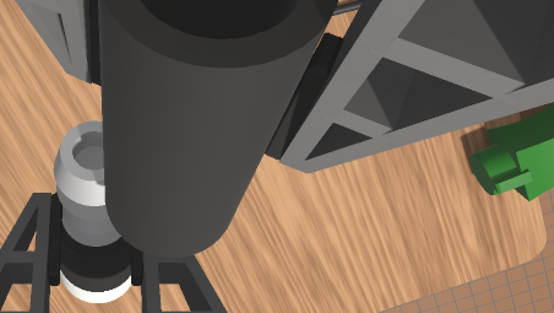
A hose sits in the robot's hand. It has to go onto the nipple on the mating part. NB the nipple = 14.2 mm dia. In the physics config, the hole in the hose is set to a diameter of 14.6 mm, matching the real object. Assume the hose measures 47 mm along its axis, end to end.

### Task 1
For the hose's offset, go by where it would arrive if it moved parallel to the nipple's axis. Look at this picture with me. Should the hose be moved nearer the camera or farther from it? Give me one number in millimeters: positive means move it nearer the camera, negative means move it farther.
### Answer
-7.4 mm
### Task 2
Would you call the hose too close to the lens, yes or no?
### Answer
Yes
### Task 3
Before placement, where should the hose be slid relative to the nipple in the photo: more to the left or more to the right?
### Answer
It should be slid more to the left.
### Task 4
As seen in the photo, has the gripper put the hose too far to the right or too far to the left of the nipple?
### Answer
It has put it too far to the right.
